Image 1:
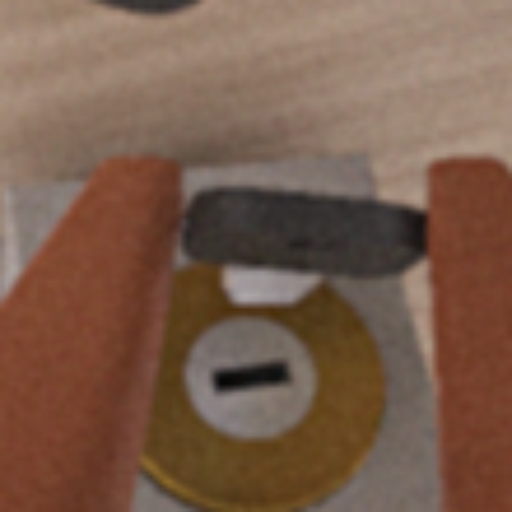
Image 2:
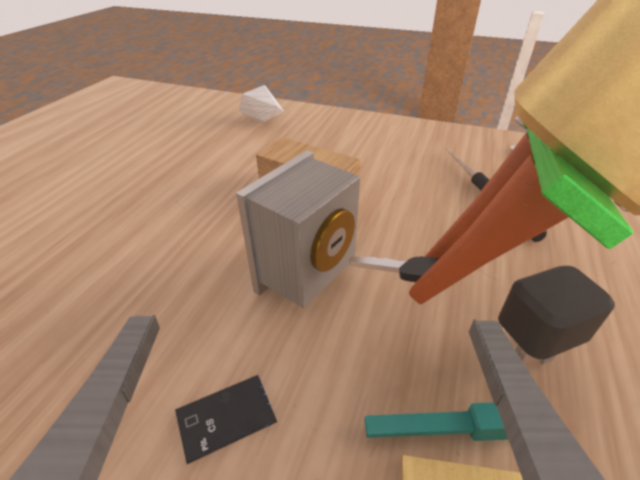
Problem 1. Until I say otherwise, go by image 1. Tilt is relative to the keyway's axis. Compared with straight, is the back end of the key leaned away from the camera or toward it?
Toward the camera

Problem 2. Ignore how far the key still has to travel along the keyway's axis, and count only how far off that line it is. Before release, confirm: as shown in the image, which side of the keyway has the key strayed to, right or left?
Left

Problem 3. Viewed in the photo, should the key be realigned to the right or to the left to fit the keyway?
Right

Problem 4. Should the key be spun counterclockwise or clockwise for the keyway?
Counterclockwise

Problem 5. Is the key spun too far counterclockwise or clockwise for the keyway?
Clockwise

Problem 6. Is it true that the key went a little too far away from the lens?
Yes
